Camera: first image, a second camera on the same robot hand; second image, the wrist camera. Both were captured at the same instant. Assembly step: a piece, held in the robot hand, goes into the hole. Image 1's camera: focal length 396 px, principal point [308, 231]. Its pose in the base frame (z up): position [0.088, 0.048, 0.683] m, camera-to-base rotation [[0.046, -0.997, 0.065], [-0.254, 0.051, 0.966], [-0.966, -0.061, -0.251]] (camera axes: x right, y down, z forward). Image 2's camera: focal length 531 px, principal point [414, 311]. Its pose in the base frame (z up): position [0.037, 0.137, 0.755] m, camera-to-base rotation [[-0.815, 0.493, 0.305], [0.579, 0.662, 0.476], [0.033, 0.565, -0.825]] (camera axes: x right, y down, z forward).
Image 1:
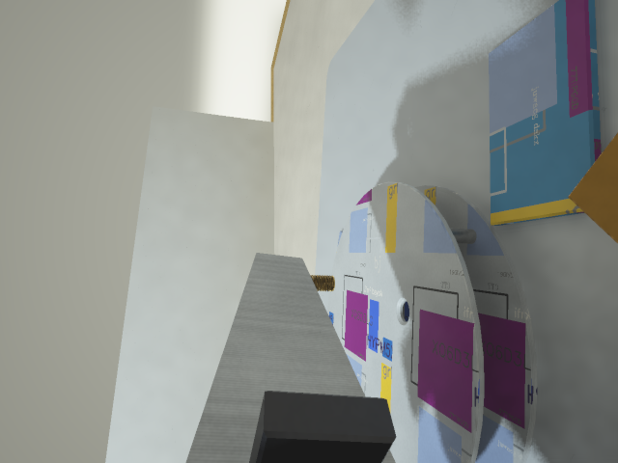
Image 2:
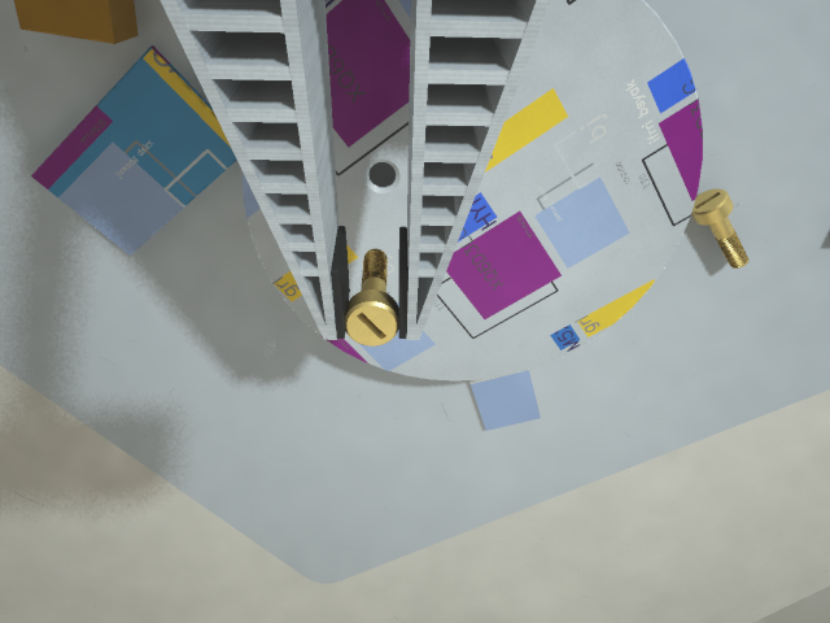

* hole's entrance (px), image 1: [402, 311]
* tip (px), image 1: [332, 283]
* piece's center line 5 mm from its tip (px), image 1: [319, 283]
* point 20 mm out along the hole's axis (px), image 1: [350, 310]
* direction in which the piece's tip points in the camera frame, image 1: [0.97, 0.06, 0.25]
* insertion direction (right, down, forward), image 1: [0.97, 0.06, 0.25]
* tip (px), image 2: [375, 258]
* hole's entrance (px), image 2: [382, 176]
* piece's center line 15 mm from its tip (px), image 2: [373, 290]
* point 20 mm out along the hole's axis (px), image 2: [380, 206]
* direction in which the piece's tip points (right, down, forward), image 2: [-0.03, -0.56, 0.82]
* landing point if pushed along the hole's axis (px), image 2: [378, 218]
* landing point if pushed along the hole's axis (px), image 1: [391, 285]
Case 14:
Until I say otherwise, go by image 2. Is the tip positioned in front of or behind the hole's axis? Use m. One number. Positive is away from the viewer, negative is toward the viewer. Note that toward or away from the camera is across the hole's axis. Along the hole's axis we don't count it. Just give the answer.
0.0125
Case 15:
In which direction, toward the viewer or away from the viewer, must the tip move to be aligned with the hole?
toward
